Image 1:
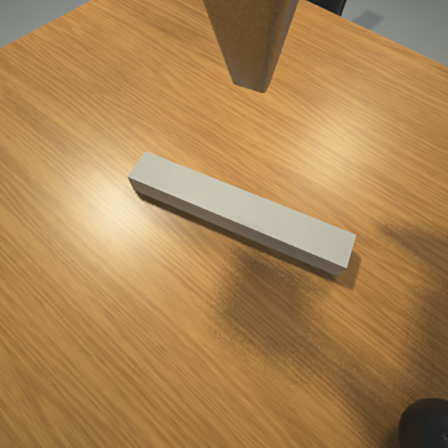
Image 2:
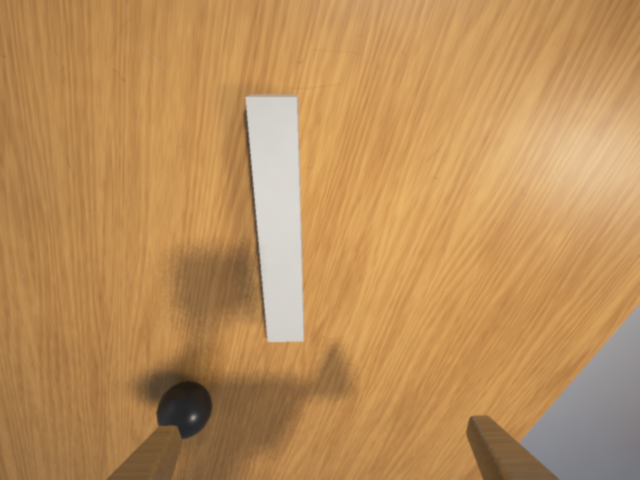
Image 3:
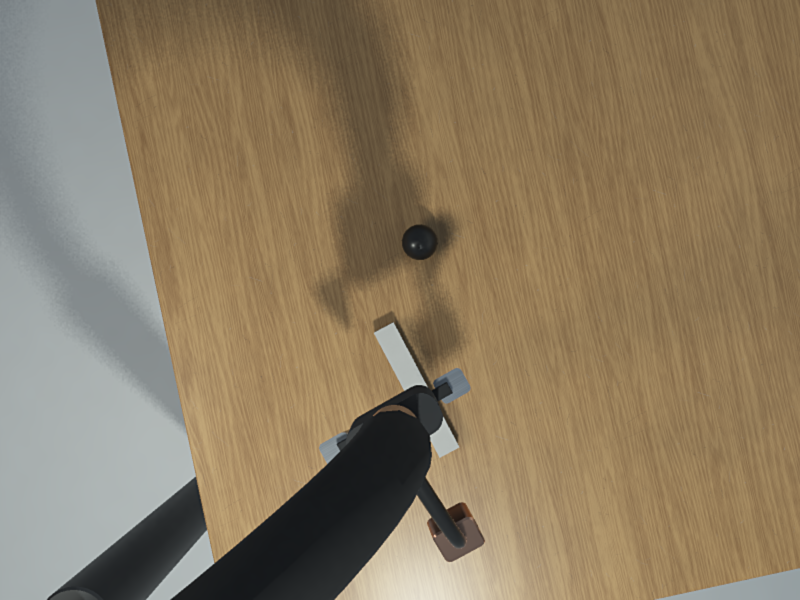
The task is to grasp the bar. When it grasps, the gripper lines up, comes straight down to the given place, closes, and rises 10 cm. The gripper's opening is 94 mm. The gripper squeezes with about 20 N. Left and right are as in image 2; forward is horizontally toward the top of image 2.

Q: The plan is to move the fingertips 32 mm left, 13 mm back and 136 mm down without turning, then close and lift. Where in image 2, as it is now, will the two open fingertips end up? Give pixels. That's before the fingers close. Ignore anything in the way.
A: [203, 259] and [339, 255]

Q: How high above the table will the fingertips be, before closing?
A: 5 mm

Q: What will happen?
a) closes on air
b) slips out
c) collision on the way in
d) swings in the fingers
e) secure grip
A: e
